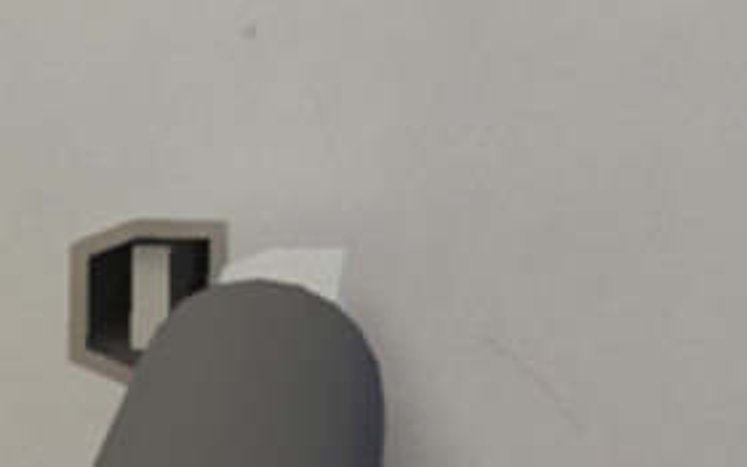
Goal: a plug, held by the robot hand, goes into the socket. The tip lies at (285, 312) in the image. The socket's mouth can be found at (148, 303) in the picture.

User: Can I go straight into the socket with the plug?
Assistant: Not yet. Move the plug 0.82 cm left and 0.32 cm away from the camera. Then guide it straight in.
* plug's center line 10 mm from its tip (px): (264, 392)
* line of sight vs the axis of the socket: 25°
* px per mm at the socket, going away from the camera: 16.1
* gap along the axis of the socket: 0.27 cm
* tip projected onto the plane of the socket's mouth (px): (289, 293)
